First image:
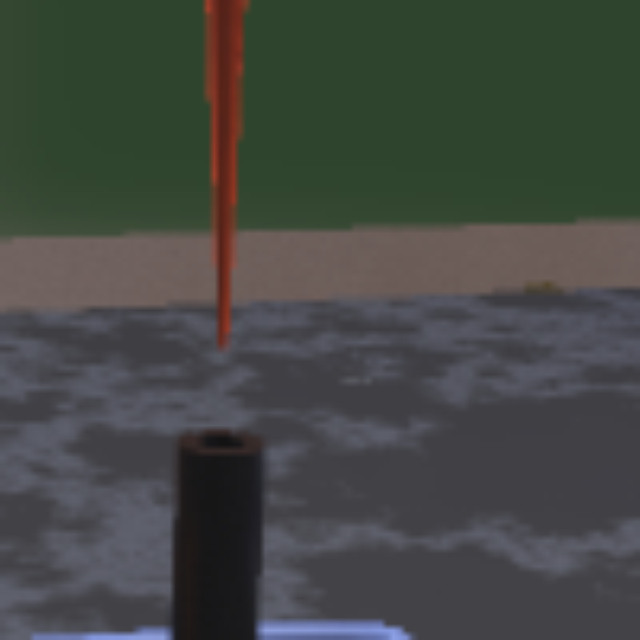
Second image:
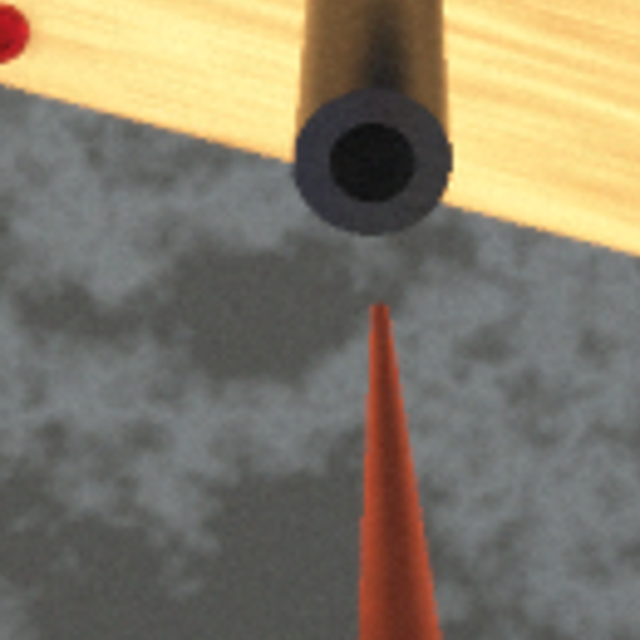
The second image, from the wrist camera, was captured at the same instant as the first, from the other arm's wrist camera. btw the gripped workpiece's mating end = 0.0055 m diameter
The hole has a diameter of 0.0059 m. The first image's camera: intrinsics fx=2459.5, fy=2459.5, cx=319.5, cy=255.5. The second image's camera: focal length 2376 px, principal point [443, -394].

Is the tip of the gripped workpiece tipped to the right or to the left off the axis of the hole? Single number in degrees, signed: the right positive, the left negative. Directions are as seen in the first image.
2
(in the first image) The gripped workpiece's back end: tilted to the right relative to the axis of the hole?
no
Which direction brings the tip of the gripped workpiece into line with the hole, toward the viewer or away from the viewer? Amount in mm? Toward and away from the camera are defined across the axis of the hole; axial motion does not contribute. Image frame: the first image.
5.0 mm toward
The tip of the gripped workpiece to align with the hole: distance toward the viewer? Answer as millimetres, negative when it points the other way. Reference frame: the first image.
5.0
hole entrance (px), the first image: [222, 442]
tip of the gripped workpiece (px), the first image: [223, 348]
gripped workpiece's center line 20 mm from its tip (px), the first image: [224, 191]
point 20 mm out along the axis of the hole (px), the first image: [228, 281]
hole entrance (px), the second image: [372, 163]
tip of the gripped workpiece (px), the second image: [379, 310]
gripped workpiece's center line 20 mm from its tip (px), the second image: [389, 471]
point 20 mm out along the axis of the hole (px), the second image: [370, 319]
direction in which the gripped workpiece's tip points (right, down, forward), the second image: [-0.05, -0.15, 0.99]
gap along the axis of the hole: 10.5 mm
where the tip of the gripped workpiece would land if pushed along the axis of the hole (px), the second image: [380, 230]
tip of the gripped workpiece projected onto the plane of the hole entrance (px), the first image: [220, 430]
